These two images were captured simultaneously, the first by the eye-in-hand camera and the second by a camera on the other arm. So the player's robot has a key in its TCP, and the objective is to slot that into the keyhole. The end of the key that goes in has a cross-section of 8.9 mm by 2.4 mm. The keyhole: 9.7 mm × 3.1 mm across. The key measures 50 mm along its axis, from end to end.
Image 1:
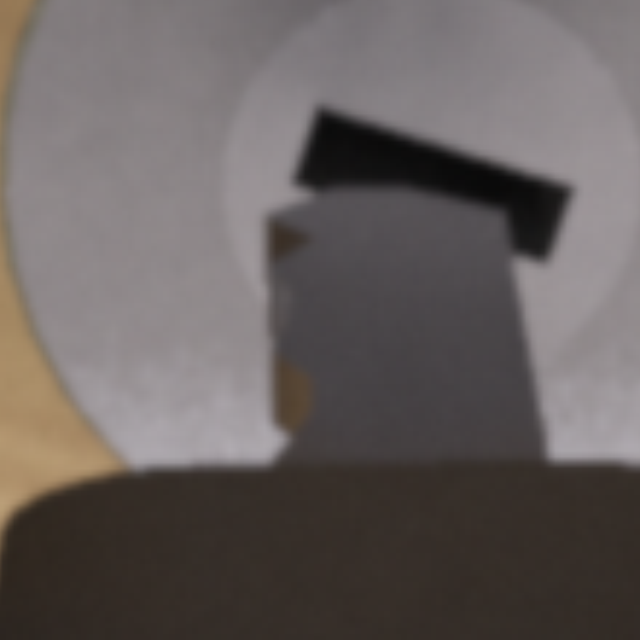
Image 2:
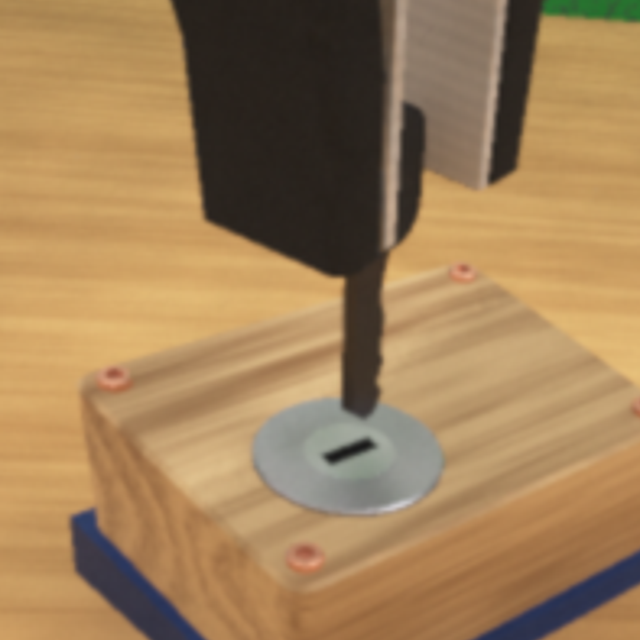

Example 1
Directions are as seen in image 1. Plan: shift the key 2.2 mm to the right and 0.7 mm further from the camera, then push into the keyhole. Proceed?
No. Turn the key 18° clockwise, as seen from its back end. Then make that move, and slide it straight in.
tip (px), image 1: [369, 222]
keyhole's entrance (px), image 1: [432, 185]
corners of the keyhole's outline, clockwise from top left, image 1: [316, 104], [576, 186], [548, 266], [289, 184]
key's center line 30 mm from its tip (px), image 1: [393, 526]
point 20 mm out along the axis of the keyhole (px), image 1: [436, 372]
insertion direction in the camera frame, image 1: [0.00, -0.24, 0.97]
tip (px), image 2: [362, 413]
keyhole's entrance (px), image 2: [349, 451]
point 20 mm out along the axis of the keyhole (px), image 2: [352, 348]
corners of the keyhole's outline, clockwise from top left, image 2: [319, 455], [367, 437], [379, 446], [331, 465]
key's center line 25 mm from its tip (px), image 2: [368, 280]
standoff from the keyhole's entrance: 6.8 mm
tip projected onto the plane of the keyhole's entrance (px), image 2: [361, 446]
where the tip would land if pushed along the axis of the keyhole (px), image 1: [370, 165]
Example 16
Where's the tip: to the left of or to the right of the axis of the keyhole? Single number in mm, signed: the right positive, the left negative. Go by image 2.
1.8
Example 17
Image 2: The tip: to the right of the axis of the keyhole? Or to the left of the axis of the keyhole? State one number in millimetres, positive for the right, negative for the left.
1.8
